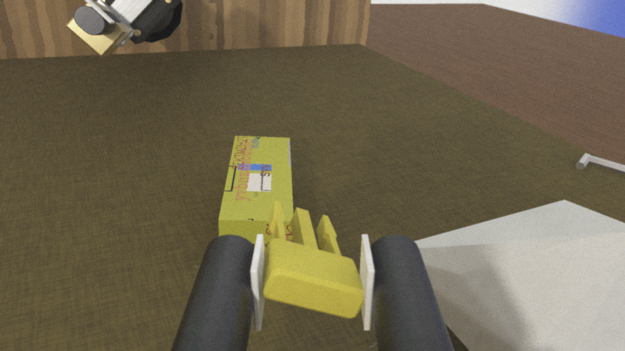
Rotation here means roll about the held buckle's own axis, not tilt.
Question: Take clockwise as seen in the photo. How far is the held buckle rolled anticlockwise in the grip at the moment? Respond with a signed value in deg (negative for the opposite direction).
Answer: -21

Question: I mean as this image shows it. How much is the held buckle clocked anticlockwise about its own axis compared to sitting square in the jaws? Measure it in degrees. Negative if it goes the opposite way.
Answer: -21

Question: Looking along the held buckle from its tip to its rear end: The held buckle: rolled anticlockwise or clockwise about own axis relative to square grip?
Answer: anticlockwise
